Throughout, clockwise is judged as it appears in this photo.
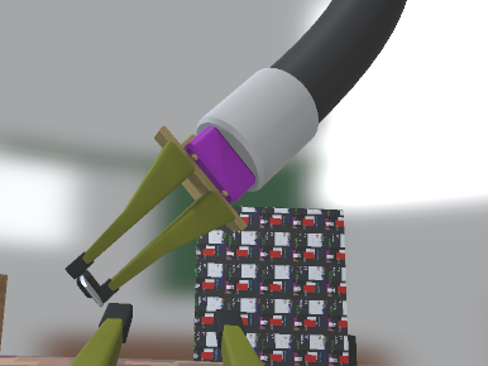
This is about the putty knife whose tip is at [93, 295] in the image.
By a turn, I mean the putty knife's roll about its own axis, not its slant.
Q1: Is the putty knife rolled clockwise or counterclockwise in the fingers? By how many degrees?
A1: clockwise, 5 degrees
